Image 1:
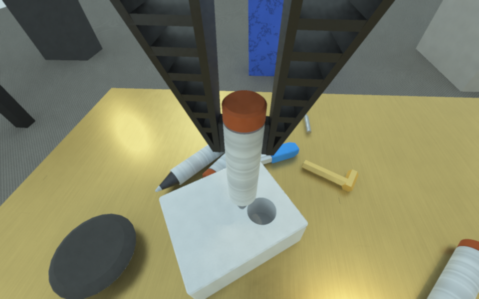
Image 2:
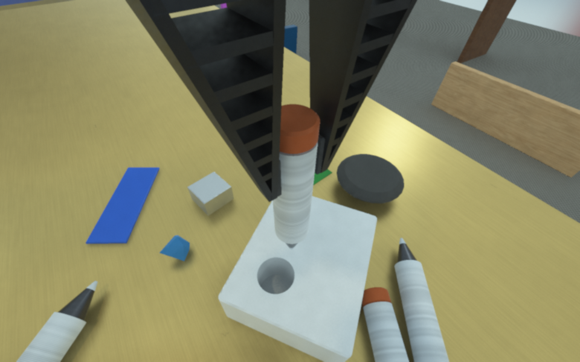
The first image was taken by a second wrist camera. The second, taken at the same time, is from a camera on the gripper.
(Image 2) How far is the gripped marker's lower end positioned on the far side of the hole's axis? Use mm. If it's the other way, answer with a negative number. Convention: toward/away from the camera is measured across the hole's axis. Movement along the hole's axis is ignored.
+12.0
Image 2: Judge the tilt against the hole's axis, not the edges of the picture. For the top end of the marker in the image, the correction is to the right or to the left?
right
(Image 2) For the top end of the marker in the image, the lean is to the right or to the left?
left
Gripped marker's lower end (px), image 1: (241, 209)
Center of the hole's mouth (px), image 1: (261, 210)
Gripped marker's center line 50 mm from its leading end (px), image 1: (242, 164)
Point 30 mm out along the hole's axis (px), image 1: (263, 188)
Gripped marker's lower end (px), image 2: (291, 248)
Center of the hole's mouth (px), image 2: (275, 274)
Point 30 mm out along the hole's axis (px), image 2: (275, 249)
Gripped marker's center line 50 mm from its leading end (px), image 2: (292, 193)
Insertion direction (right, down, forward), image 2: [-0.04, 0.68, 0.73]
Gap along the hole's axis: 9.6 mm
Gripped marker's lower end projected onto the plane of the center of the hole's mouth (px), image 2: (290, 255)
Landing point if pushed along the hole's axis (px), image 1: (242, 215)
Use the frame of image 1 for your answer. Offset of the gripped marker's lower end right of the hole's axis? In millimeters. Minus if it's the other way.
-14.0
